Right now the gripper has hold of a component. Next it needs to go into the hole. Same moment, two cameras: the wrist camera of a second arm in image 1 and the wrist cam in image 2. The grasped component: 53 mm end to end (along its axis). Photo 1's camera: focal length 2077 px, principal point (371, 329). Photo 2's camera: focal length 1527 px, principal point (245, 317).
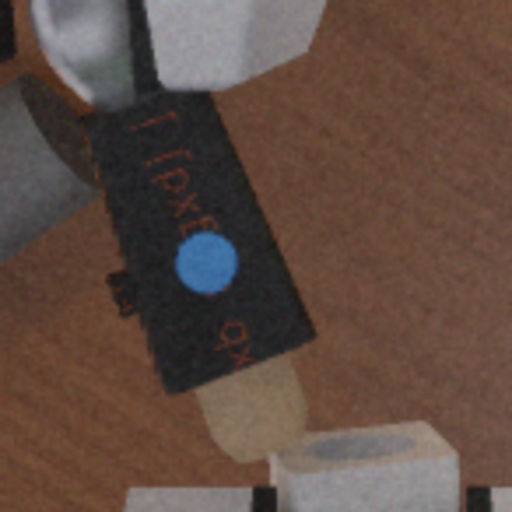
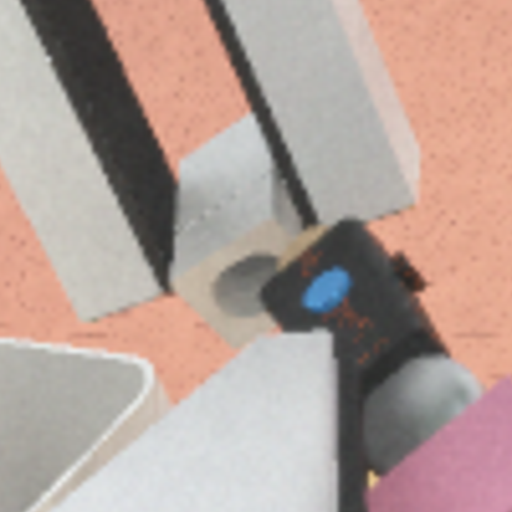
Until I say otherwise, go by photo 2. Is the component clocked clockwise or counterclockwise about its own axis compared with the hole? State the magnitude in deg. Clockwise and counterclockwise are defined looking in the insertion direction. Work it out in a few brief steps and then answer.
Across its leading end, its midline runs from (287, 269) to (330, 232)
Matched to the hole, that would run from (286, 269) to (330, 233)
So it's rolled about 1° counterclockwise
Answer: 1° counterclockwise

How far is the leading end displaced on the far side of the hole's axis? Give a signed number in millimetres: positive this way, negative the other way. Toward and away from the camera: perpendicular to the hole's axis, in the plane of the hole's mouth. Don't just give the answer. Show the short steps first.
Photo 2: leading end at (308, 251), hole at (252, 286)
Photo 1: leading end at (269, 447), hole at (360, 446)
Let g be the gap along the axis, d the offset away from photo 2's camera, and s the offset to the right in photo 2
s ≈ 5.6 mm
In photo 2 it looks -3.3 mm out along the axis: 0.57 g + 0.82 d - 0.03 s = -3.3
In photo 1 it looks 0.4 mm out along the axis: 0.96 g + 0.25 d + 0.11 s = 0.4
Solving: g = 0.9 mm, d = -4.5 mm
Answer: -4.5

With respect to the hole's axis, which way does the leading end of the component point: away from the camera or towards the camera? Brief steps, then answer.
Leading end at (308, 251)
30 mm back along its center line: (407, 399)
If it were straight, that would be at (322, 454)
The difference has a component of 43.2 px towards the camera
At about 9.61 px/mm, that's 43.2 / 9.61 = 4.5 mm
Its tail end leans asin(4.5 / 30) = 9° that way, so its leading end points away from the camera
Answer: away

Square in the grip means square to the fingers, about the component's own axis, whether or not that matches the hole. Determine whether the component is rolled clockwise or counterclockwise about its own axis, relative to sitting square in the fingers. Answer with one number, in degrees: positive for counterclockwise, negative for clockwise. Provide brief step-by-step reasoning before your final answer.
Across its leading end, its midline runs from (287, 269) to (330, 232)
Square in the fingers, that would run from (281, 257) to (335, 245)
So it's rolled about 33° counterclockwise
Answer: +33
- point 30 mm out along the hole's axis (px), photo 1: (338, 53)
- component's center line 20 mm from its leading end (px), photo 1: (178, 201)
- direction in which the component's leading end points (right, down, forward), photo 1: [0.32, 0.91, 0.26]
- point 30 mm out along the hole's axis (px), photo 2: (255, 490)
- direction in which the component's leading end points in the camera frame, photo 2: [-0.23, -0.43, 0.87]
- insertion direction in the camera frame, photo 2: [0.00, -0.58, 0.81]
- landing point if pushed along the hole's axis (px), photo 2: (308, 246)
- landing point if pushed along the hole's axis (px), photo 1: (270, 458)
